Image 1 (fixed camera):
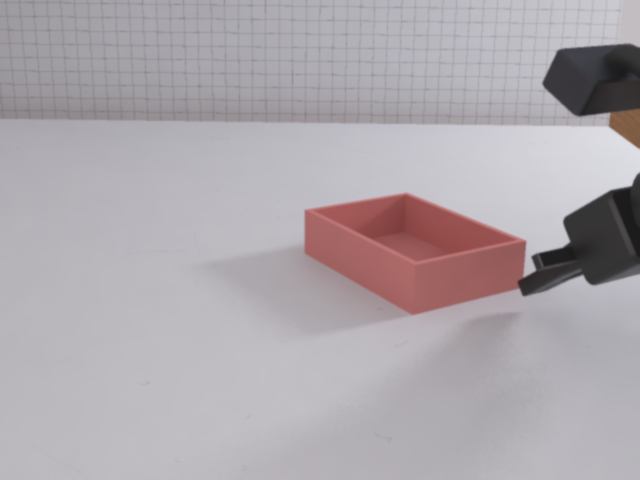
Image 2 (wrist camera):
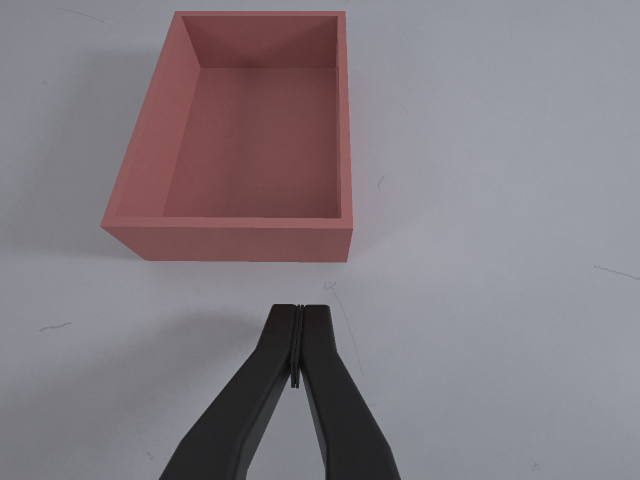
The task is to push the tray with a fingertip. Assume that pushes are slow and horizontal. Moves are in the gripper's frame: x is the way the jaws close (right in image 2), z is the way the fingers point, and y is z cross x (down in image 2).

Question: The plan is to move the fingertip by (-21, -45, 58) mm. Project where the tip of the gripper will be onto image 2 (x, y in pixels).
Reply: (263, 154)

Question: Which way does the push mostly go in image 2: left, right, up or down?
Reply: up

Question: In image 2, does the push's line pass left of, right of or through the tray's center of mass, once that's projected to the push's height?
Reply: Through it

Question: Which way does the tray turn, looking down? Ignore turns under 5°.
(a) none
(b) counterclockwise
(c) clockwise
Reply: a

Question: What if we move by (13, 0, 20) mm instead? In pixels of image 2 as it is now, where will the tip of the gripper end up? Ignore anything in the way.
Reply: (334, 284)

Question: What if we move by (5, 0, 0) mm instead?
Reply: (315, 316)

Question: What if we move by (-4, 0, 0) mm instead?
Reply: (288, 315)
